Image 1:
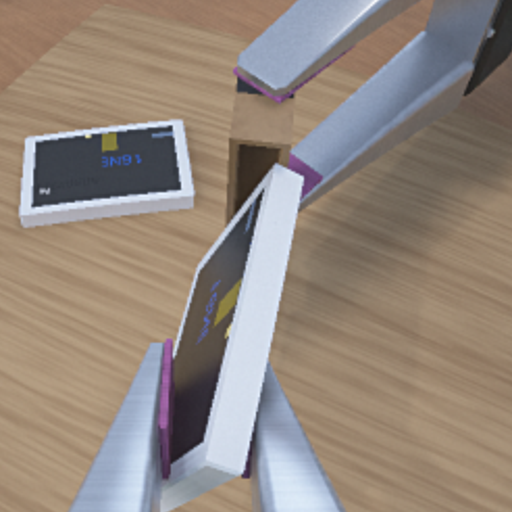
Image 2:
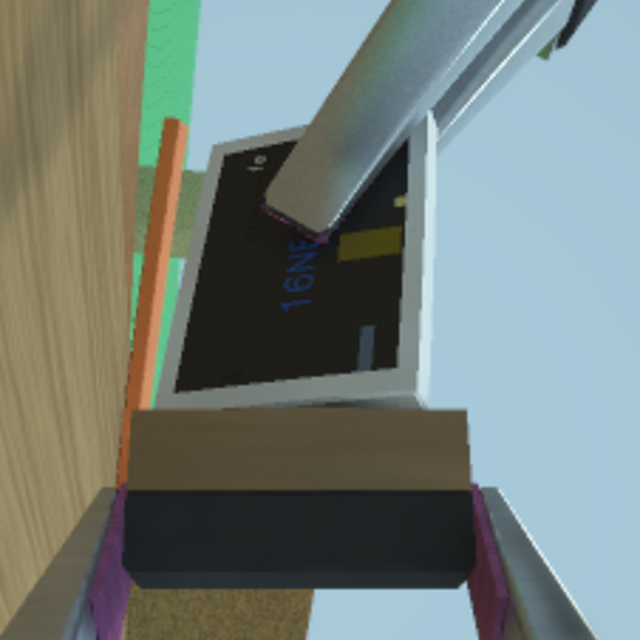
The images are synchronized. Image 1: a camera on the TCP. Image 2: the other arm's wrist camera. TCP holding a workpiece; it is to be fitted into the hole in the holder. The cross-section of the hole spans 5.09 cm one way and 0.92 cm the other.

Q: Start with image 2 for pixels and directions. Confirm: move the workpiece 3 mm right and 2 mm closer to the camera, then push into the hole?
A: No. Tilt the workpiece's tail end 6.1 deg left and 6.0 deg closer to the camera, pivoting on its leading end. Roll it 20.9 deg counterclockwise, as seen from its tail end. Then make that move, and push it straight in.
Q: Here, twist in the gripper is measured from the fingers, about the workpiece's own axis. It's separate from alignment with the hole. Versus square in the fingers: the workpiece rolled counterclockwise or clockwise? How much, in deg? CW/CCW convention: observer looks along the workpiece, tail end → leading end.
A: Clockwise, 22.0 deg
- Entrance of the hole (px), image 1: (253, 211)
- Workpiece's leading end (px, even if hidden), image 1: (245, 223)
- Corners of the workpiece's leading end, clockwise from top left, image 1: (277, 164), (300, 175), (220, 271), (201, 263)
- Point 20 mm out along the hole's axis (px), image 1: (245, 281)
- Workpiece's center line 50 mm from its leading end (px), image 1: (201, 401)
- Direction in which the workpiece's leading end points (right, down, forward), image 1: [0.22, -0.87, 0.44]
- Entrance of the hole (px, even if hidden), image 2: (299, 424)
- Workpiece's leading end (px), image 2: (284, 416)
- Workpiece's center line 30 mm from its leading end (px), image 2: (302, 280)
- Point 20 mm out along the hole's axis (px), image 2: (299, 322)
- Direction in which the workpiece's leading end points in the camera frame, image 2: [-0.10, 0.91, -0.41]
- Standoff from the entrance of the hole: 2 mm
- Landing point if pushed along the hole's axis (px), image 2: (284, 428)
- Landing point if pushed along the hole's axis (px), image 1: (246, 216)
